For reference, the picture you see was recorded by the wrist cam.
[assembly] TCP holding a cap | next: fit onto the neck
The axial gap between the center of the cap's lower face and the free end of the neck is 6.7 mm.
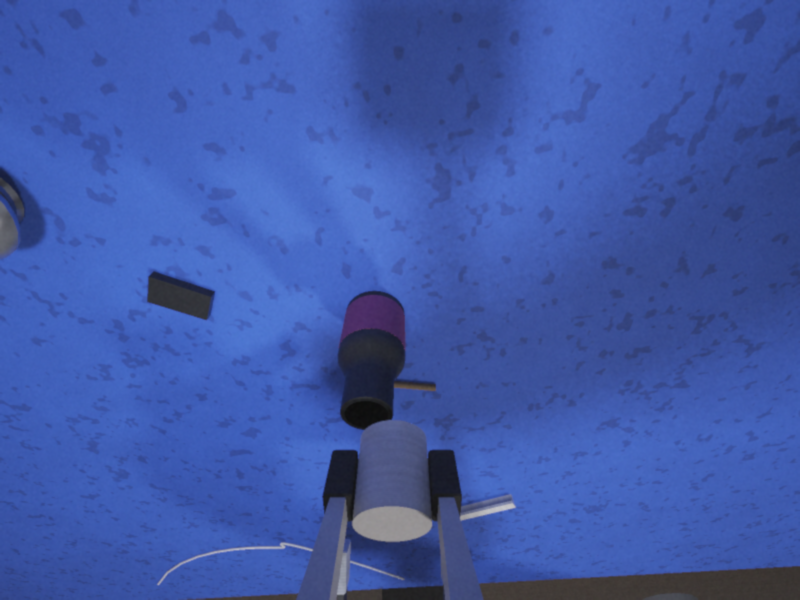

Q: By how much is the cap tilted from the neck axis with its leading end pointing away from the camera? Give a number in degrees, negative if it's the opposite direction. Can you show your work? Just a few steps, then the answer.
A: If it were straight, the cap would be seen about 57° from end-on
It's seen about 57° from end-on
Its tail end leans 57 - 57 = 0°
Final answer: 0
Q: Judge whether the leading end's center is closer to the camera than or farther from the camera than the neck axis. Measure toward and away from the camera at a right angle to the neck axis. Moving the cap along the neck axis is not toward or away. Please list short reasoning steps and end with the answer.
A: Leading end at (393, 439), neck at (366, 414)
Gap along the axis ≈ 6.7 mm
Pushed straight on, it lands at (393, 424)
Its miss has a component of 8.8 px farther from the camera
Scale that way ≈ 1.53 px/mm
Offset = 8.8 / 1.53 = 5.8 mm
Final answer: farther
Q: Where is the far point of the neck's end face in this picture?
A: (366, 430)
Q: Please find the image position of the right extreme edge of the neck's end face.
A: (392, 415)
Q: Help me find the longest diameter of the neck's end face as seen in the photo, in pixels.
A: 51 px
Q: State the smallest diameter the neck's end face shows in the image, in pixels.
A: 32 px
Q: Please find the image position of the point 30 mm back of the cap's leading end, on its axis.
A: (392, 523)
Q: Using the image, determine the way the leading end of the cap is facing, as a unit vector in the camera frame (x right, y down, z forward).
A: [0.00, -0.59, 0.81]
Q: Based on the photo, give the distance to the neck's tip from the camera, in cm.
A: 15.0 cm
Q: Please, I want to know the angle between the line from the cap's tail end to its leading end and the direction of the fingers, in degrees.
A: 13°
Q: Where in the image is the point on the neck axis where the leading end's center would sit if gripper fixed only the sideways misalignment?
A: (365, 429)
